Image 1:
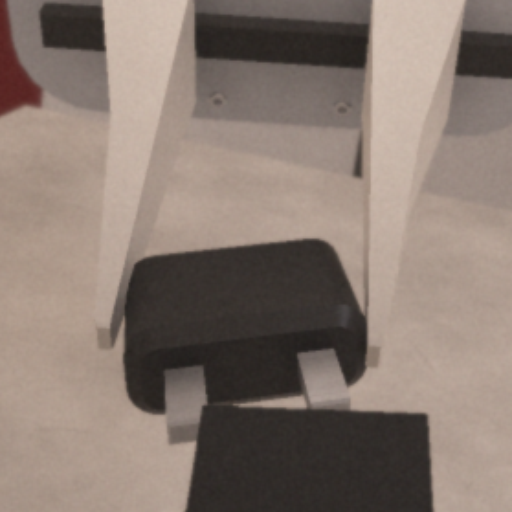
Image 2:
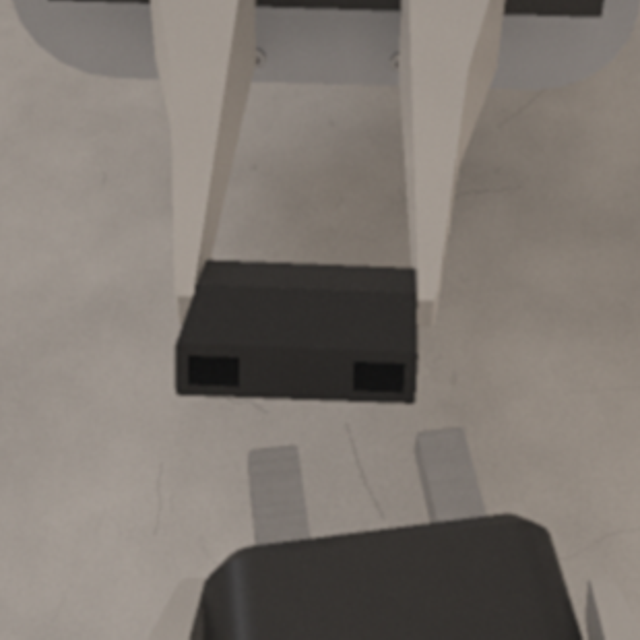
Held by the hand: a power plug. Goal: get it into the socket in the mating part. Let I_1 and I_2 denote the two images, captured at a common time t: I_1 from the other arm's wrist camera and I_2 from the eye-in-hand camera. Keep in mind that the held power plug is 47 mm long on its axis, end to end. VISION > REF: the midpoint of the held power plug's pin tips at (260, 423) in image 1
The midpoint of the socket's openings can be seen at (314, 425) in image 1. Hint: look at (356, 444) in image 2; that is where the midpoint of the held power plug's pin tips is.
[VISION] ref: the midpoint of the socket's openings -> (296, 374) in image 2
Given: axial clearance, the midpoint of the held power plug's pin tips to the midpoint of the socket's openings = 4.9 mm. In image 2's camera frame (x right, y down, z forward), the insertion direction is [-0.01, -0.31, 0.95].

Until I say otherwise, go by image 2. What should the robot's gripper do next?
Swing the power plug's back end 13° to the left and 20° toward the viewer, pivoting on its tip. Move the power plug 8.8 mm to the left and 6.6 mm toward the viewer. Then guide it straight in.
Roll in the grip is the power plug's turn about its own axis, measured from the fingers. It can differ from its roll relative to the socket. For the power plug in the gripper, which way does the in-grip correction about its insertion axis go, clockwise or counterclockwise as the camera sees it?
counterclockwise
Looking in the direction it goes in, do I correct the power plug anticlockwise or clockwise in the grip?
anticlockwise
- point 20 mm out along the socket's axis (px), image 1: (320, 316)
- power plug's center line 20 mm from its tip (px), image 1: (247, 353)
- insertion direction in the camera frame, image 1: [-0.04, 0.59, -0.81]
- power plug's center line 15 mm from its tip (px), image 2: (375, 552)
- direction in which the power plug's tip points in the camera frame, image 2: [-0.20, -0.62, 0.76]
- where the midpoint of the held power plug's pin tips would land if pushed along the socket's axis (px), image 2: (357, 422)
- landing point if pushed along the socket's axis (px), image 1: (257, 452)
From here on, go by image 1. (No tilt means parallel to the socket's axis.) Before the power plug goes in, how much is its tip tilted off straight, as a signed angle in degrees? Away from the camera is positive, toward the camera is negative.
-21°
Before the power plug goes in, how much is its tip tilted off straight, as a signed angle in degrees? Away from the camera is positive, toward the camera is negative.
-21°
